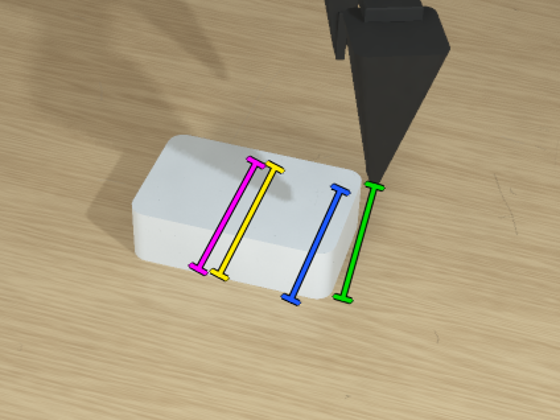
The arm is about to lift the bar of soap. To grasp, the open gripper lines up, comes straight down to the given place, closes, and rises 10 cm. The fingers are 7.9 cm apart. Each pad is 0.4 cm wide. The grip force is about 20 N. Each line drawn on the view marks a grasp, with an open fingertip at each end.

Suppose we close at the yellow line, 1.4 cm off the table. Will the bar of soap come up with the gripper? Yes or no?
Yes
